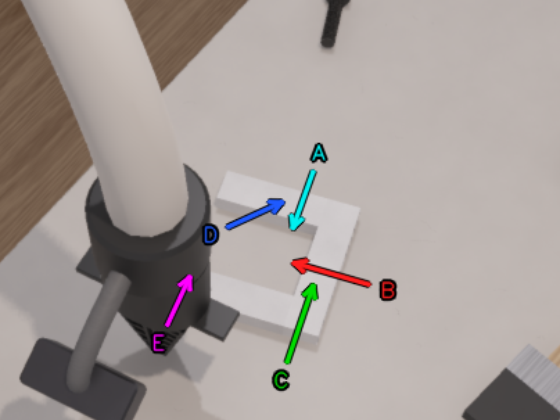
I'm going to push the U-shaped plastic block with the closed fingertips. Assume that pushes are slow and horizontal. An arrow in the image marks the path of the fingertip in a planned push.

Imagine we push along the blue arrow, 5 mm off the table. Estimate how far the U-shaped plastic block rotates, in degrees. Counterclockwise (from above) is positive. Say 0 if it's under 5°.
-22
